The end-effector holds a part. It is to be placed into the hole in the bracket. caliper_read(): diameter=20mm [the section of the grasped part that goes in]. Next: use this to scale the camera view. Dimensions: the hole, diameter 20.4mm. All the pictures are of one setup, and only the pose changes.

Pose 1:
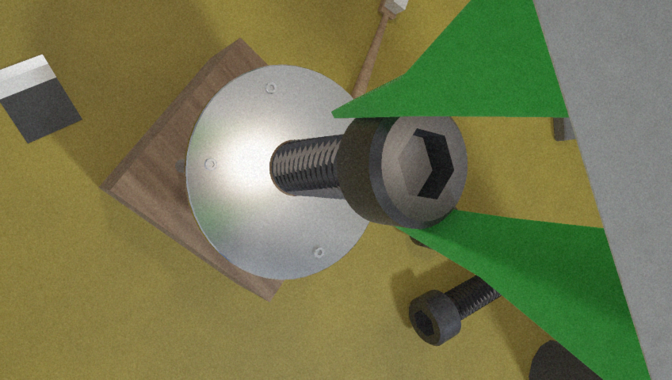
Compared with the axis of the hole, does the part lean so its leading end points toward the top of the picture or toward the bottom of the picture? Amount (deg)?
0°
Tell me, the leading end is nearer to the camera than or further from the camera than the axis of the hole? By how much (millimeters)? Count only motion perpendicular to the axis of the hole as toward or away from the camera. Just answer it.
0 mm
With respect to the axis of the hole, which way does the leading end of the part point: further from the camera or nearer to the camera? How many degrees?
0°
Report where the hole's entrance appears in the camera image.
[295, 167]

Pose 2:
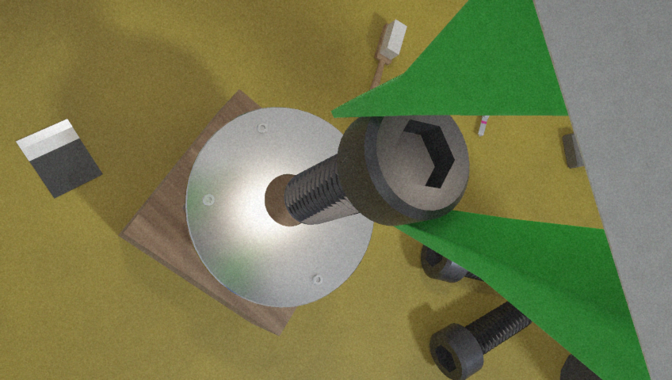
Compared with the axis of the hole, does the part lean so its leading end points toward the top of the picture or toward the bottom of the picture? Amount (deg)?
3° down
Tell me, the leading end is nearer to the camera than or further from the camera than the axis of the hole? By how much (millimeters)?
2 mm further
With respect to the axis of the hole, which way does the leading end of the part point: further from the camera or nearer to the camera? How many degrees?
1° nearer
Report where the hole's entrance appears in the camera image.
[289, 200]

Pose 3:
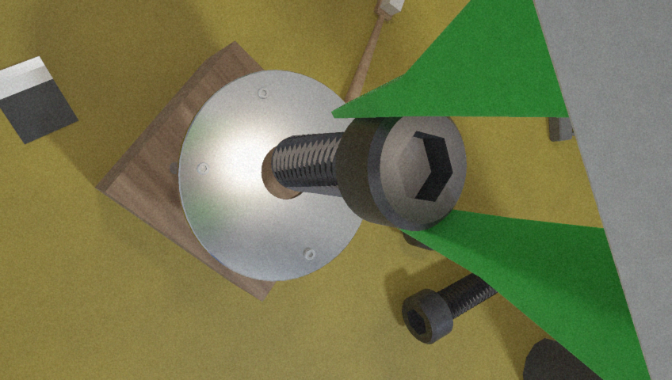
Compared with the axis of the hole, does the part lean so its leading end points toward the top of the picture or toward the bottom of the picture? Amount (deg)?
1° up
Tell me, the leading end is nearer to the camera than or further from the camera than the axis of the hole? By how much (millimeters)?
1 mm further
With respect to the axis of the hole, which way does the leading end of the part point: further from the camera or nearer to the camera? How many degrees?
0°
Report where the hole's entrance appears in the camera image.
[286, 171]

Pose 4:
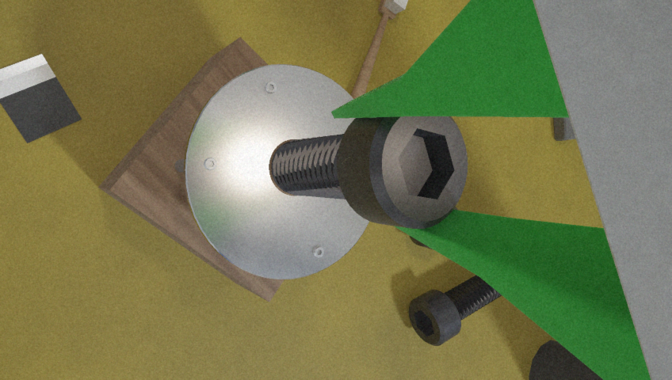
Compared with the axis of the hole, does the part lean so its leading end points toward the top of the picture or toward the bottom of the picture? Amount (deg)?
0°
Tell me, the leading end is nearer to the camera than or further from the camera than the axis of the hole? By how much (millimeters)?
0 mm
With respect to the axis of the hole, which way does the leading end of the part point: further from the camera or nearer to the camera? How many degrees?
0°
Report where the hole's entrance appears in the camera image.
[294, 167]

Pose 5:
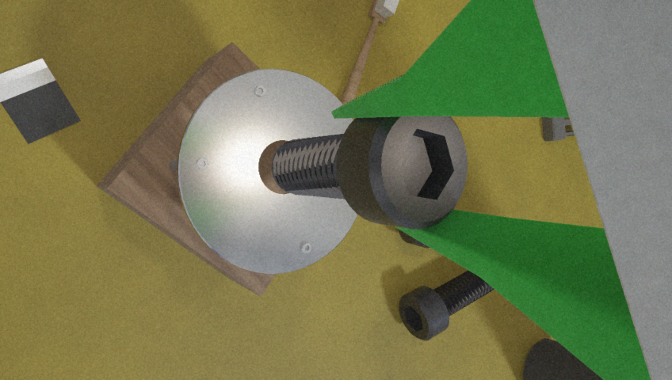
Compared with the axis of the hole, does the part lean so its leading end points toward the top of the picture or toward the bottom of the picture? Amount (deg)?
0°
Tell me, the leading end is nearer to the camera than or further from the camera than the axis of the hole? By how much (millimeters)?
0 mm
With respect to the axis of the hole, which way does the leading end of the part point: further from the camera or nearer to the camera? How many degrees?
0°
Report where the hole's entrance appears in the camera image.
[283, 167]

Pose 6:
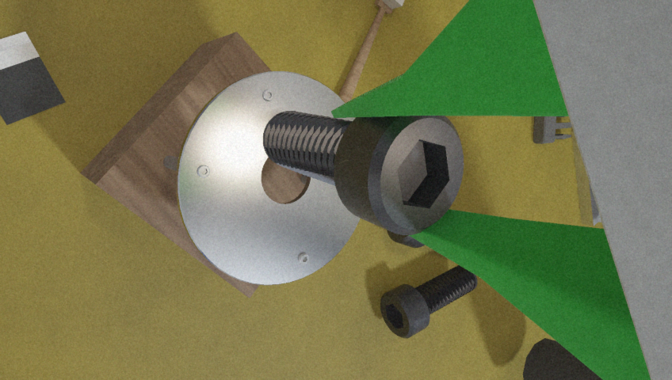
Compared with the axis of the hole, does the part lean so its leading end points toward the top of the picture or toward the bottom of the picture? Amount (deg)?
5° up
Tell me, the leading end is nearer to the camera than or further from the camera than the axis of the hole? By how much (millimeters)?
3 mm nearer
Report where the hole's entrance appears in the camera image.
[286, 176]

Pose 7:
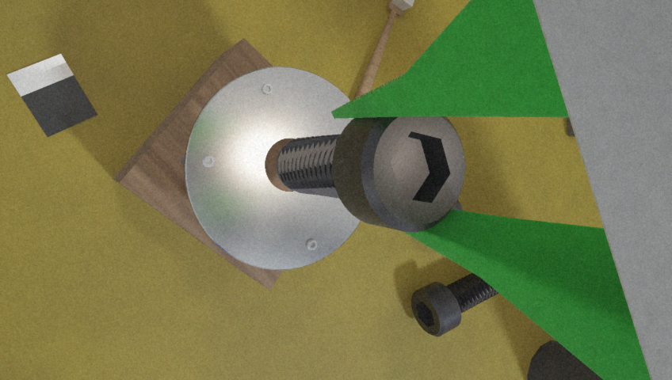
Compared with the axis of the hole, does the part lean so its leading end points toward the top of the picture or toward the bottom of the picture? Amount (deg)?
0°
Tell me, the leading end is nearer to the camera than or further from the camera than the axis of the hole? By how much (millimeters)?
0 mm
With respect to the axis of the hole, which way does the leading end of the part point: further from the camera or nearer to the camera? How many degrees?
0°
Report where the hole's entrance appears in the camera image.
[290, 164]

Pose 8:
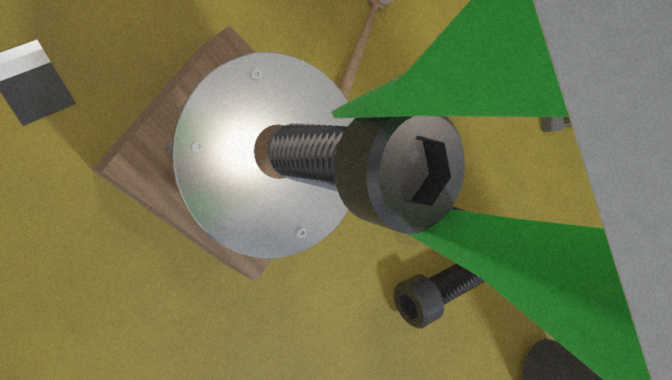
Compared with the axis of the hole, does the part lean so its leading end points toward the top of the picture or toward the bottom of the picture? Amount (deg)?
5° up
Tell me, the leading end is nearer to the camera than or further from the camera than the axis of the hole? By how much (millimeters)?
0 mm
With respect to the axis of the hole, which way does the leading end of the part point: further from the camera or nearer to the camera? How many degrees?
0°
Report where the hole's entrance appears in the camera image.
[279, 151]
